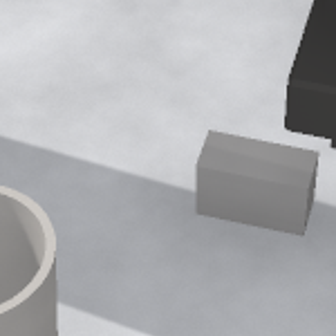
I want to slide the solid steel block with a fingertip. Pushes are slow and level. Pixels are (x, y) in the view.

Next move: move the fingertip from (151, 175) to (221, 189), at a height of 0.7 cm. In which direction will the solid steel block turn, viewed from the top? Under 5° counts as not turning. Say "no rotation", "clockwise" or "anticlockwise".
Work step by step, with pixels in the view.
In the view, it goes mostly right.
The center of mass is at (256, 183). Projected to the push's height, it's at (255, 196).
The push's line passes through the center of mass.
Pushing right, through the center of mass, slides it with almost no turn.
Answer: no rotation
